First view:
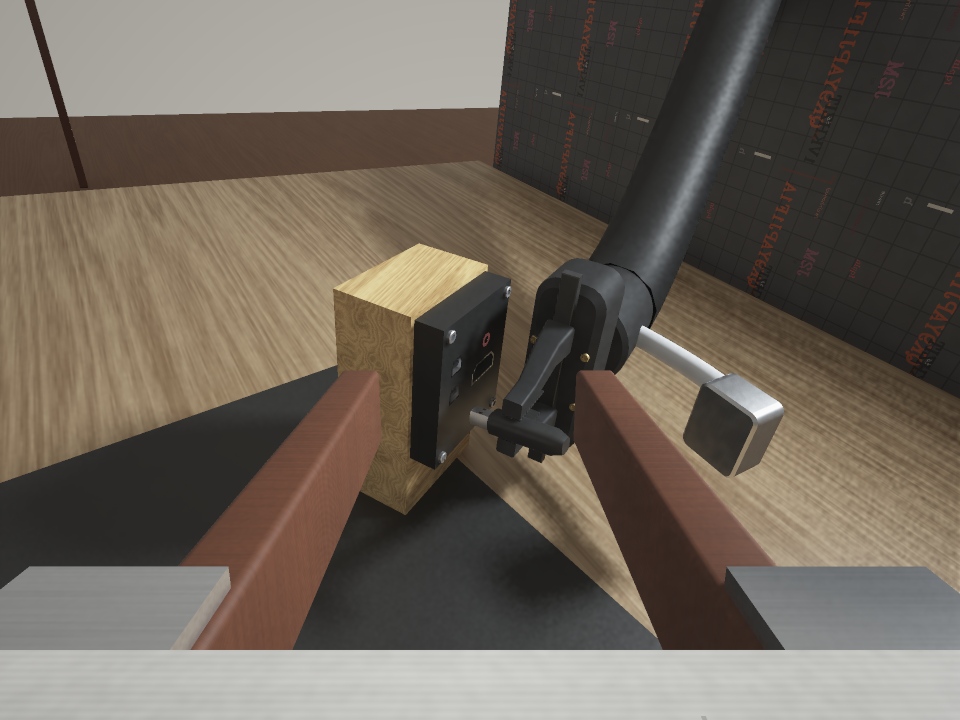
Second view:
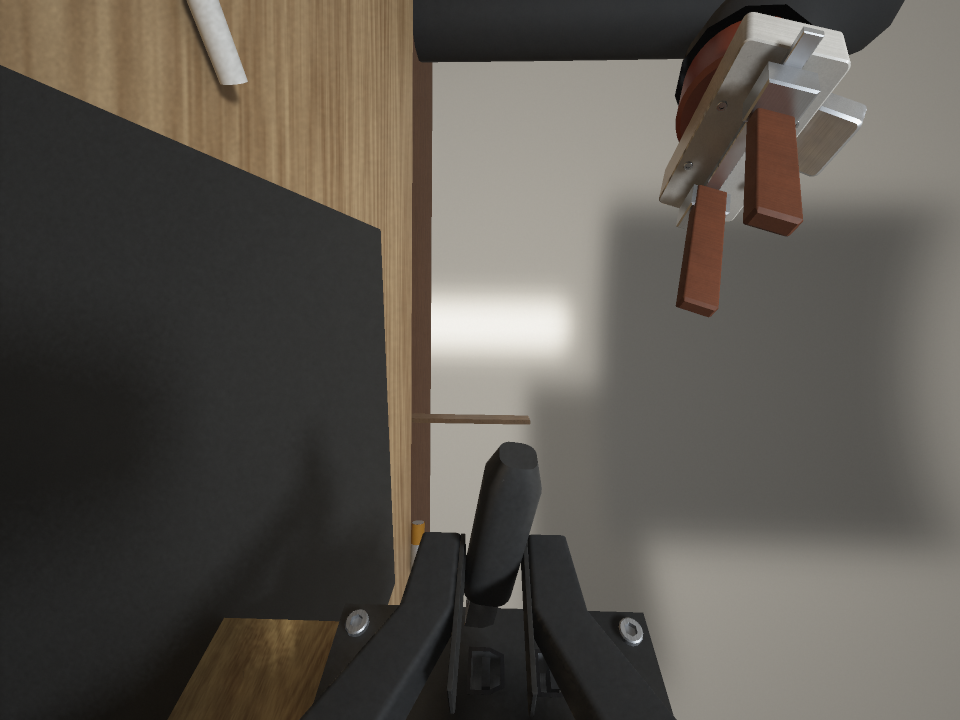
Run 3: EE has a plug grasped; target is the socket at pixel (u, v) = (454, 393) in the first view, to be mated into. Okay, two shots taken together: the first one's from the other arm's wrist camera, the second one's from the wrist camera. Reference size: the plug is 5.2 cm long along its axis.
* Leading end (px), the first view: (473, 413)
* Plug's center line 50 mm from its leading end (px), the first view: (562, 444)
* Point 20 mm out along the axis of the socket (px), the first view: (487, 407)
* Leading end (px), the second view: (479, 612)
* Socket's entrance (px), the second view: (485, 670)
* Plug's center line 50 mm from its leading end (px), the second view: (516, 462)
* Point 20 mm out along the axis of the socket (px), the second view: (485, 632)
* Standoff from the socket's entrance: 15 mm
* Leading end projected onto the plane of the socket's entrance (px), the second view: (480, 641)
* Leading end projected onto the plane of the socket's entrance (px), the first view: (447, 402)
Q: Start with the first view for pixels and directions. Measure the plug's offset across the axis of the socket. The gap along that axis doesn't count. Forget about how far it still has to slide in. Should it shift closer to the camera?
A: No
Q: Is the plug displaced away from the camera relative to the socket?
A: No
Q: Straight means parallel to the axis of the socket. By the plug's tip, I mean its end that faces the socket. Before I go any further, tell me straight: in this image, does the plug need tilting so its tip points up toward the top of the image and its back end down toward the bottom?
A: Yes
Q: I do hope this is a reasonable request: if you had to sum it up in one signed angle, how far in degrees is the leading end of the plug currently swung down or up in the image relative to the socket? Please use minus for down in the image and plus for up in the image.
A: -3°
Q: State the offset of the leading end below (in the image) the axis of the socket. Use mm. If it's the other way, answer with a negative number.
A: 6
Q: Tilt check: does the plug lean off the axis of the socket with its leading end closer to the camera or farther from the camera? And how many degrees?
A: Farther, 10 deg
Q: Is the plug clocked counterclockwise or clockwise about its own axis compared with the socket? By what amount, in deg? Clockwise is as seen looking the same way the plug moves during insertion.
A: 0 deg
